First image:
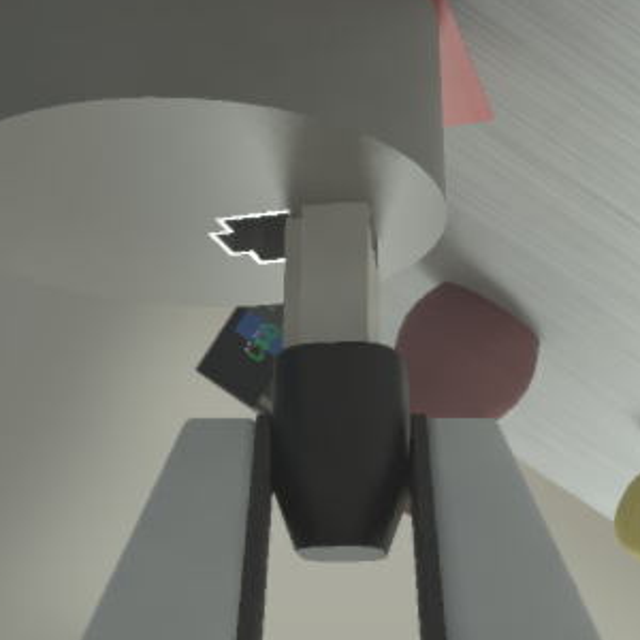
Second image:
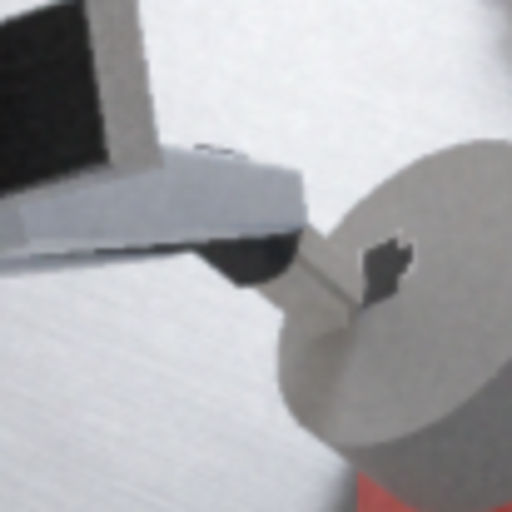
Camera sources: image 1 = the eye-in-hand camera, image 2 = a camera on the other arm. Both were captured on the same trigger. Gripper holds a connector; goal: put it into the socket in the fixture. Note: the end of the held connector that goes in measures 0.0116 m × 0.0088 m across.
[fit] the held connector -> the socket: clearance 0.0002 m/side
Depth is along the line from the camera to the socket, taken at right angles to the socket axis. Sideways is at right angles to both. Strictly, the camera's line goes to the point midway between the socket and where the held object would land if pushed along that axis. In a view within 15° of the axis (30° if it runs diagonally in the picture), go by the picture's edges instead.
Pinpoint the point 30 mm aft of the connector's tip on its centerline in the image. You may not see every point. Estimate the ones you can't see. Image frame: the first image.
(341, 519)
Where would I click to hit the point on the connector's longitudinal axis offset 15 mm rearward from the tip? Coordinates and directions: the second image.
(270, 246)
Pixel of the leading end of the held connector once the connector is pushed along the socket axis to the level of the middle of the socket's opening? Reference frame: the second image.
(337, 302)
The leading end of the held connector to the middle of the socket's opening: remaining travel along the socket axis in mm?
0.2 mm
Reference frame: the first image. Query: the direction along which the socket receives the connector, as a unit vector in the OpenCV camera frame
[0.00, -0.90, 0.44]
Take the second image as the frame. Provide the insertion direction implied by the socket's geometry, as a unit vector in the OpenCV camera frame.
[0.51, 0.49, 0.70]
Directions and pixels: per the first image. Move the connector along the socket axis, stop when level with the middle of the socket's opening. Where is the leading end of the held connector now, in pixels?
(341, 222)
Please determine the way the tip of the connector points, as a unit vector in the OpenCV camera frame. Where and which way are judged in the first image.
[0.00, -0.90, 0.44]
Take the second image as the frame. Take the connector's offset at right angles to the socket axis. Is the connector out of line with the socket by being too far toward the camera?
No
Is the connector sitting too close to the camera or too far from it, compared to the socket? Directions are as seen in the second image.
Too far
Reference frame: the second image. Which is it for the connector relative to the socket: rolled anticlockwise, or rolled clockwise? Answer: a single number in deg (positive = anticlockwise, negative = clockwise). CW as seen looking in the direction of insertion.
-9
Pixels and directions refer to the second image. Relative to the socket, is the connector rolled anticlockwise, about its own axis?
No
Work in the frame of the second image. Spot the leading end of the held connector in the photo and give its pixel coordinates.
(336, 301)
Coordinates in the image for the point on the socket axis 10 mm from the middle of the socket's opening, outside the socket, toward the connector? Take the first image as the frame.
(271, 327)
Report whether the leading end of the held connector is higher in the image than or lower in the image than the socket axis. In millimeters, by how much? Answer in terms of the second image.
Lower, 7.8 mm
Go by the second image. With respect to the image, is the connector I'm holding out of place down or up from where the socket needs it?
down
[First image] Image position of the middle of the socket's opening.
(274, 237)
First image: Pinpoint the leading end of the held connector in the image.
(341, 223)
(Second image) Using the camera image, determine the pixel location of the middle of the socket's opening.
(380, 271)
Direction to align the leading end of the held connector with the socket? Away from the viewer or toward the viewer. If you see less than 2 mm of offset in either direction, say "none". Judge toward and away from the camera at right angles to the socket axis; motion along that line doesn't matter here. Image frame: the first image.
Away
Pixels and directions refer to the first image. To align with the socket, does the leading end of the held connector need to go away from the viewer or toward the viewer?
Away
